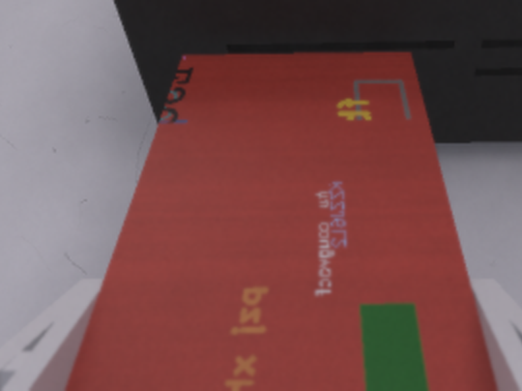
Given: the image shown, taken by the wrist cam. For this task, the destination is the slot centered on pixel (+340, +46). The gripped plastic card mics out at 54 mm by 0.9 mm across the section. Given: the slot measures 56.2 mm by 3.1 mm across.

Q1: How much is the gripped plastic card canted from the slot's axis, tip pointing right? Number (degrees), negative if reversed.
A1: 0
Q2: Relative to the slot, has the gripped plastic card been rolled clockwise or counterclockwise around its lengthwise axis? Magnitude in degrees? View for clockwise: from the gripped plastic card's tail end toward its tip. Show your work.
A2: Across its tip, its midline runs from (189,56) to (404,53)
Matched to the slot, that would run from (189,57) to (404,51)
So it's rolled about 1° clockwise
Answer: 1° clockwise
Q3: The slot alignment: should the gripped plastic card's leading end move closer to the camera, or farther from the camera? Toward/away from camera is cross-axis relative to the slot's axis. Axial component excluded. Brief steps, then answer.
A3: Tip at (297,54), slot at (340,46)
Gap along the axis ≈ 4.7 mm
Pushed straight in, it lands at (297,39)
Its miss has a component of 7.5 px closer to the camera
Scale that way ≈ 2.66 px/mm
Offset = 7.5 / 2.66 = 2.8 mm
Answer: farther
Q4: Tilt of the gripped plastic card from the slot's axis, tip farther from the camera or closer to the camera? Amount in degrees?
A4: 16° farther
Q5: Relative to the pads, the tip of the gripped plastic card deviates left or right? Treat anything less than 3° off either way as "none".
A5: none
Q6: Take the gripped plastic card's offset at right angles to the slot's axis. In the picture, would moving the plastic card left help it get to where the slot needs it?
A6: No
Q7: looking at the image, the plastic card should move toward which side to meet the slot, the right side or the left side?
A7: the right side
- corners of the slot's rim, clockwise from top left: (226,44), (455,40), (453,48), (228,52)
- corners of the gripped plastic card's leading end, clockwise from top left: (188,54), (404,51), (404,54), (189,57)
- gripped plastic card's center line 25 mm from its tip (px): (293,130)
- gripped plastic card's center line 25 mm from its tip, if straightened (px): (293,153)
